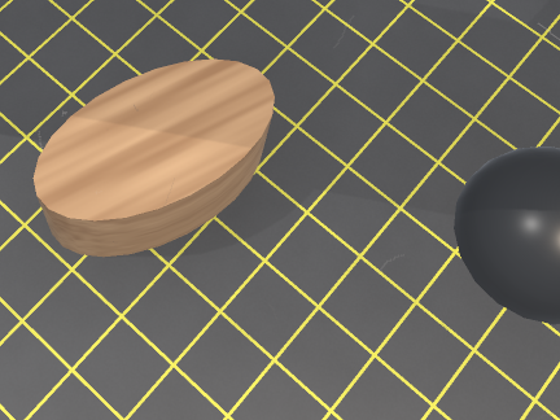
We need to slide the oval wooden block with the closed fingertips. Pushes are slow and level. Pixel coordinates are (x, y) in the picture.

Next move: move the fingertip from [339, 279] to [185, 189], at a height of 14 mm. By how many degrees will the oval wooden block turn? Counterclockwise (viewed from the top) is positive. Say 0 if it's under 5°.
0
